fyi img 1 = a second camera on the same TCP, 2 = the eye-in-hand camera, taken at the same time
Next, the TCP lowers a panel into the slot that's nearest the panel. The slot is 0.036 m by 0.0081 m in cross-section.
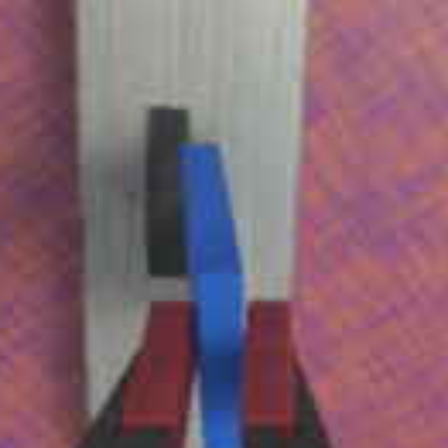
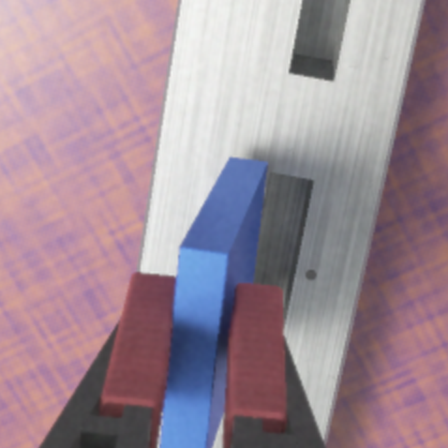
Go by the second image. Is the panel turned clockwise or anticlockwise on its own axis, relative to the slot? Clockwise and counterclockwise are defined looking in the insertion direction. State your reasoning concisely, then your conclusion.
Across its leading end, its midline runs from (219, 249) to (256, 254)
Matched to the slot, that would run from (219, 247) to (256, 255)
So it's rolled about 4° anticlockwise
Answer: Anticlockwise
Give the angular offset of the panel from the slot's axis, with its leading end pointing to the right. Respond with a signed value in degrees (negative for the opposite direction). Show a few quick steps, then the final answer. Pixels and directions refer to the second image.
Leading end at (238, 251)
30 mm back along its center line: (209, 321)
If it were straight, that would be at (224, 324)
The difference has a component of 15.2 px to the left
At about 6.6 px/mm, that's 15.2 / 6.6 = 2.3 mm
Its back end leans asin(2.3 / 30) = 4° that way, so its leading end points to the right
Answer: 4
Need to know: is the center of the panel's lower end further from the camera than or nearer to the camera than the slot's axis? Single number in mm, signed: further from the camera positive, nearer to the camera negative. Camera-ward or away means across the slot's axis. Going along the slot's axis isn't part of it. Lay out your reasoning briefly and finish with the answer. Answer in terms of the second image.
The second image: leading end at (238, 251), slot at (274, 267)
The first image: leading end at (203, 228), slot at (167, 195)
Let g be the gap along the axis, d the offset away from the second image's camera, and s the offset to the right in the second image
s ≈ -6.8 mm
In the second image it looks -2.2 mm out along the axis: 0.38 g + 0.92 d + 0.04 s = -2.2
In the first image it looks 5.5 mm out along the axis: 0.44 g - 0.89 d + 0.12 s = 5.5
Solving: g = 5.5 mm, d = -4.4 mm
Answer: -4.4
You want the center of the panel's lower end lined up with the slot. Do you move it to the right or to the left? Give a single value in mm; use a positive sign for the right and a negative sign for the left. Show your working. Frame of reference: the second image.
Leading end at (238, 251), slot at (274, 267)
Gap along the axis ≈ 5.5 mm
Pushed straight in, it lands at (240, 240)
Its miss has a component of 37.4 px to the left
Scale that way ≈ 5.48 px/mm
Offset = 37.4 / 5.48 = 6.8 mm
Answer: 6.8
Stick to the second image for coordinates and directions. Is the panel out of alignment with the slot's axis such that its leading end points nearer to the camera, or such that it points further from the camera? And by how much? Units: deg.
0 degrees
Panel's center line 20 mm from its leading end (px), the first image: (211, 284)
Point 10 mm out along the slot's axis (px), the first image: (165, 220)
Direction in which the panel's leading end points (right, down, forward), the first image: [-0.12, -0.45, 0.89]
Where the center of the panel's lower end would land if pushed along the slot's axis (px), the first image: (204, 215)
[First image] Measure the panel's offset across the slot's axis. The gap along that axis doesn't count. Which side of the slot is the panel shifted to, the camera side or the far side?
The far side, 3.7 mm.
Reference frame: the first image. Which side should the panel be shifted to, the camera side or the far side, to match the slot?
The camera side, 3.7 mm.
